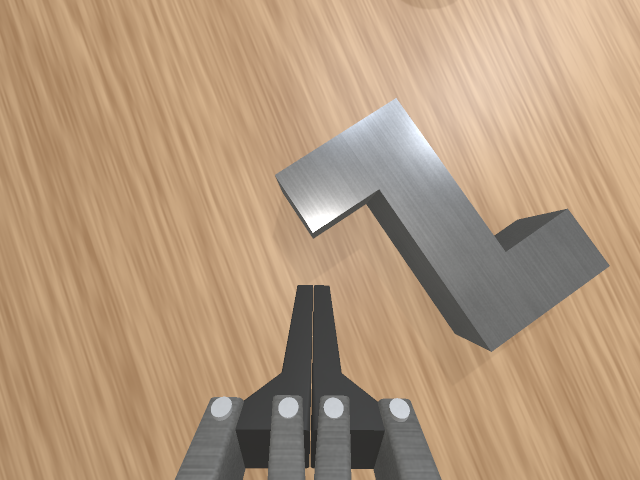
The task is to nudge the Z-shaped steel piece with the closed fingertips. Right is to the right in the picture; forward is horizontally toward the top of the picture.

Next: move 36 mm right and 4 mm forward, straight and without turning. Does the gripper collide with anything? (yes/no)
no

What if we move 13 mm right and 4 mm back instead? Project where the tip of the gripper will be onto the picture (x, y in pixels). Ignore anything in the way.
(346, 314)
